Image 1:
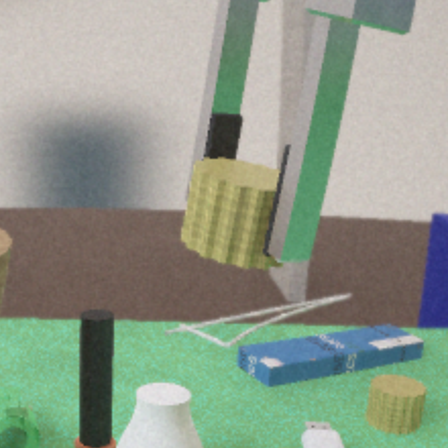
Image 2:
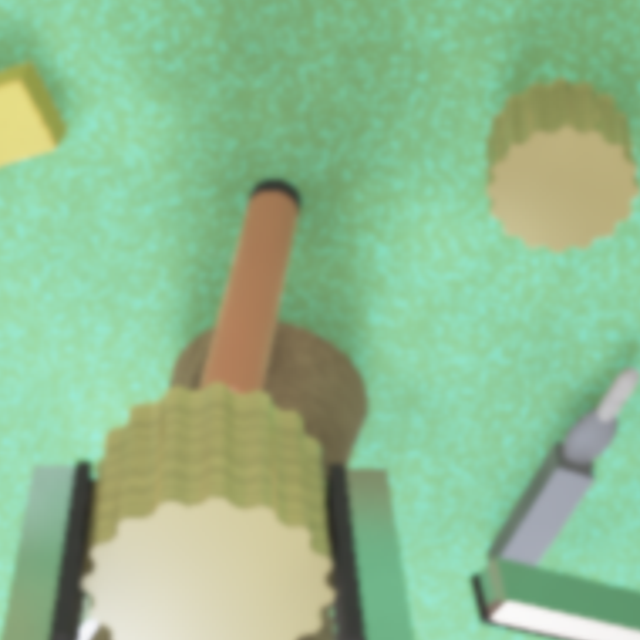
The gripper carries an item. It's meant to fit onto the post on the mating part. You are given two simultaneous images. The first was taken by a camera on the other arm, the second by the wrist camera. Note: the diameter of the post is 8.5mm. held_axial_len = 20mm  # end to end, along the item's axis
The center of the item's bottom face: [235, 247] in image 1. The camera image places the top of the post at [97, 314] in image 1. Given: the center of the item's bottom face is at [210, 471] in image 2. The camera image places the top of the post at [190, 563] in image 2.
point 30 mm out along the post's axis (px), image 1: [98, 194]
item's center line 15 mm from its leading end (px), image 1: [246, 192]
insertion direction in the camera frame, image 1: [0.00, 0.94, 0.35]
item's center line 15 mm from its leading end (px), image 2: [209, 558]
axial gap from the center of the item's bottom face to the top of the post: 1.51 cm
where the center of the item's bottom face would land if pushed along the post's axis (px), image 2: [229, 392]
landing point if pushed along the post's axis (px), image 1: [231, 303]
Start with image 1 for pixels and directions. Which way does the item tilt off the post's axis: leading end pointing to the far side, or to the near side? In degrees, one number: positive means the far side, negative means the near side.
+6
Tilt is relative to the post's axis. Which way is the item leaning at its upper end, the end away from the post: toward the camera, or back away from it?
Toward the camera
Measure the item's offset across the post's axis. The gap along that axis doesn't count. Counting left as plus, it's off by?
-34.3 mm
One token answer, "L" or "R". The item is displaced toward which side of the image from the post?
R
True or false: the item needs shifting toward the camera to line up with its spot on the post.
True
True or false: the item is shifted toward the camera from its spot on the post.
False
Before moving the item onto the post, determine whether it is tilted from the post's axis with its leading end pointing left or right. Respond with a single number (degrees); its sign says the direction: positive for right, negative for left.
-8
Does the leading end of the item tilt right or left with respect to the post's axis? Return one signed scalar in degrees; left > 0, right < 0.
+8
